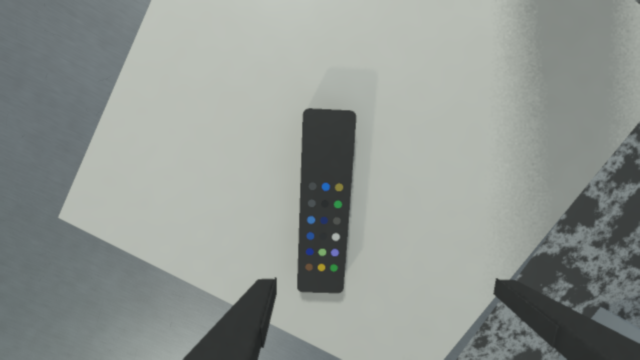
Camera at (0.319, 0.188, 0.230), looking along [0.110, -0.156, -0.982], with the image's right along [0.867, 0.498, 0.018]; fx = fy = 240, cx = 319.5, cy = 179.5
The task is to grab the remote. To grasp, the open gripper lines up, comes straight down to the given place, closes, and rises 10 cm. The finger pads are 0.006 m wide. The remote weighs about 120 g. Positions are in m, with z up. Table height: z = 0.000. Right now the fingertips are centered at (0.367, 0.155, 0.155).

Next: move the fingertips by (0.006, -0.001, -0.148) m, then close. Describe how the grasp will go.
A finger hits the remote on the way in.

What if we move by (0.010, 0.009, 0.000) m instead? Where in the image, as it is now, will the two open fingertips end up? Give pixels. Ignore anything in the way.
(314, 277) and (532, 278)

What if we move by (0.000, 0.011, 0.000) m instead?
(291, 259) and (513, 261)

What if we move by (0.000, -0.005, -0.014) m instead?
(277, 272) and (462, 273)

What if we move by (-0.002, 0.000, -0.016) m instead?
(278, 258) and (462, 259)

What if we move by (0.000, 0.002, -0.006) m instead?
(281, 271) and (485, 272)

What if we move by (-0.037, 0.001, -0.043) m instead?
(226, 198) and (376, 200)

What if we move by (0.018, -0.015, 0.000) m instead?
(302, 338) and (508, 337)

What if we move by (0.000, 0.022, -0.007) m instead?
(308, 225) and (517, 227)
